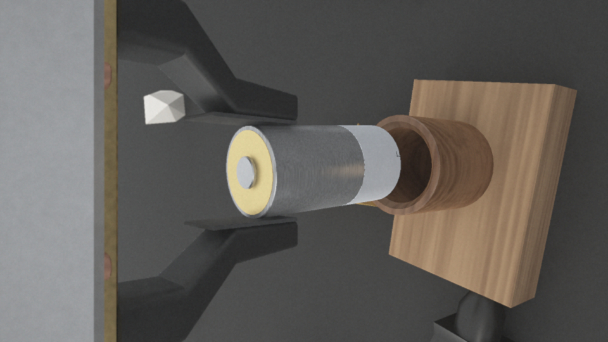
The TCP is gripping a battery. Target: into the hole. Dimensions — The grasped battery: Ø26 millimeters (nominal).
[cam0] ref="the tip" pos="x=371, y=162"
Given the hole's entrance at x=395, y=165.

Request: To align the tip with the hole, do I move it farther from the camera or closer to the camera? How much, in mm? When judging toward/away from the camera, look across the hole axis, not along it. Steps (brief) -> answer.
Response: Tip at x=371, y=162, hole at x=395, y=165
Gap along the axis ≈ 6.7 mm
Pushed straight in, it lands at x=384, y=162
Its miss has a component of 11.5 px farther from the camera
Scale that way ≈ 2.21 px/mm
Offset = 11.5 / 2.21 = 5.2 mm
Answer: Closer, 5.2 mm
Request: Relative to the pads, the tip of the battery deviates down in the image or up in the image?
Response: Up
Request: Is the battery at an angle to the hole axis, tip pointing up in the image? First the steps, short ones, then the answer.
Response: Tip at x=371, y=162
50 mm back along its center line: x=248, y=172
If it were straight, that would be at x=248, y=163
The difference has a component of 9.0 px down in the image
At about 3.62 px/mm, that's 9.0 / 3.62 = 2.5 mm
Its back end leans asin(2.5 / 50) = 3° that way, so its tip points up in the image
Answer: Yes
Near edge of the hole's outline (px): x=428, y=165
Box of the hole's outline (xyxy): [367, 127, 428, 203]
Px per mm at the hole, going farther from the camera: 2.3
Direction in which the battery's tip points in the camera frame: [0.78, -0.07, 0.62]
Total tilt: 3 degrees
